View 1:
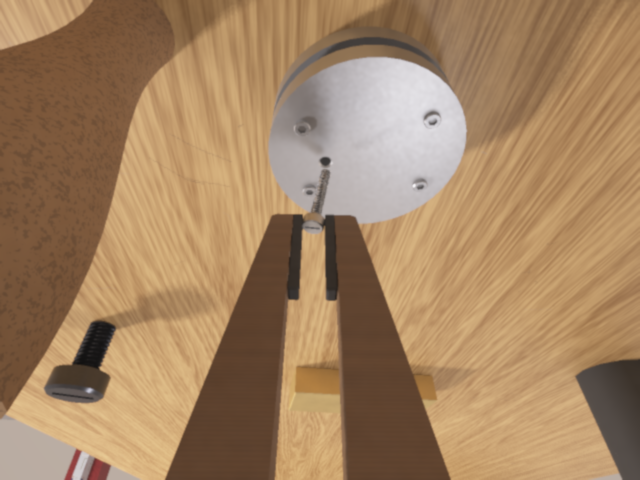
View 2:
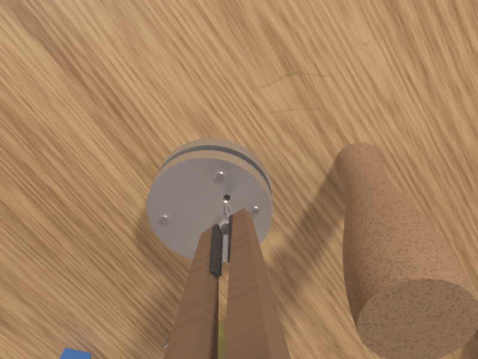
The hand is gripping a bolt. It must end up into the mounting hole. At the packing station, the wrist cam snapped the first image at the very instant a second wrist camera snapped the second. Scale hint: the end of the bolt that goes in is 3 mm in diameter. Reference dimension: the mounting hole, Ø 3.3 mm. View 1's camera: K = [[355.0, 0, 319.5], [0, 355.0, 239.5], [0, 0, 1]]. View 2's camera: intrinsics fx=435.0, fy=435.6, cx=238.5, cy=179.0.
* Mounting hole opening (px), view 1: (325, 162)
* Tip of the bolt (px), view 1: (325, 172)
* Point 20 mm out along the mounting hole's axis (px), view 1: (326, 209)
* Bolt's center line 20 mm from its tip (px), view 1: (312, 226)
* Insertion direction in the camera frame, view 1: [0.00, -0.76, 0.65]
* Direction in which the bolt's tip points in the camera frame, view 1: [0.18, -0.80, 0.58]
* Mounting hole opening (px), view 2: (226, 198)
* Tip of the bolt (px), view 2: (227, 207)
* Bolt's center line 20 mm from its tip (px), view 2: (227, 228)
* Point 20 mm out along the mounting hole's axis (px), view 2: (222, 225)
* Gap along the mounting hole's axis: 6.0 mm
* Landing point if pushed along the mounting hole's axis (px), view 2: (228, 200)
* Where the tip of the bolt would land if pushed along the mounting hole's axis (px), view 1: (325, 159)
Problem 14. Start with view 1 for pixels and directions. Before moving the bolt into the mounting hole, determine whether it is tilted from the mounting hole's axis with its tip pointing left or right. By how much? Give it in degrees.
Right, 10 deg
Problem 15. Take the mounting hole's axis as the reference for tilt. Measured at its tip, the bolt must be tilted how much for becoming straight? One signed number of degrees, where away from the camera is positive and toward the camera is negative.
+5°
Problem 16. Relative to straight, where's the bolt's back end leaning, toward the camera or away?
It's leaning away from the camera.
